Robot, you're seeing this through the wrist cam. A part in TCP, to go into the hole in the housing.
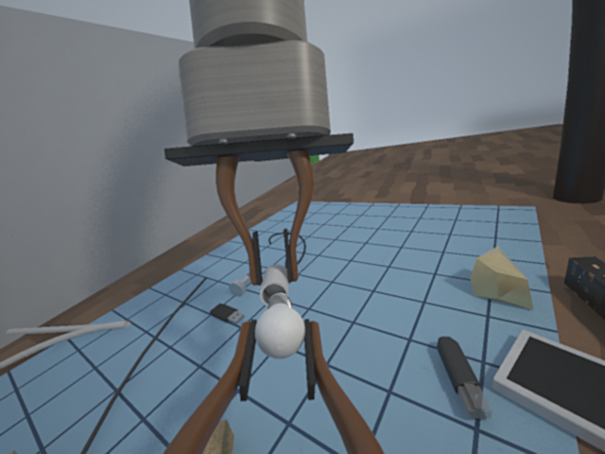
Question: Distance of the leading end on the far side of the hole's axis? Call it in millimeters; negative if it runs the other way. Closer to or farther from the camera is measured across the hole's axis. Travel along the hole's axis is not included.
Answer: -0.4
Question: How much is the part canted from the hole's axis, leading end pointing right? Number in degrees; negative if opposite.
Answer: -2
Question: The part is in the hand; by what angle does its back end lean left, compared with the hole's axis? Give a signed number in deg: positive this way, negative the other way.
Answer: -2
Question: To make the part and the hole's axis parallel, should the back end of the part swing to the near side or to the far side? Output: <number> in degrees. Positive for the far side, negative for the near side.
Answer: +3
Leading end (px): (279, 303)
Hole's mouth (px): (274, 294)
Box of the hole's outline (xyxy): [262, 283, 286, 305]
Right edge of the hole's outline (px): (286, 295)
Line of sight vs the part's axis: 26°
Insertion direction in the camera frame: [-0.05, -0.23, 0.97]
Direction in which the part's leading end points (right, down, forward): [-0.09, -0.18, 0.98]
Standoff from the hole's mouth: 9.4 mm
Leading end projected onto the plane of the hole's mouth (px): (280, 294)
